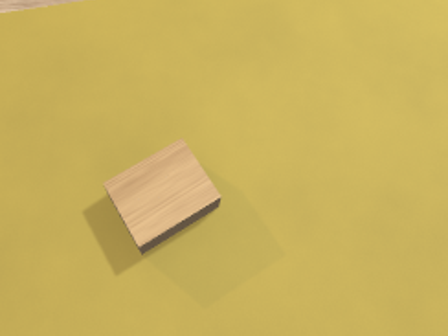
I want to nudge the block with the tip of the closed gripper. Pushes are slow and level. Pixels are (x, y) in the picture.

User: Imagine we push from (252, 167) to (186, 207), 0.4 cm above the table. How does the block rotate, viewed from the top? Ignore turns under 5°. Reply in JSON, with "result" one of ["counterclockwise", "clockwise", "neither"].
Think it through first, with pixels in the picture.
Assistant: In the picture, it goes mostly left.
The center of mass is at (162, 195).
The push's line passes below the center of mass.
Pushing left, below the center of mass, turns it clockwise.
Answer: {"result": "clockwise"}
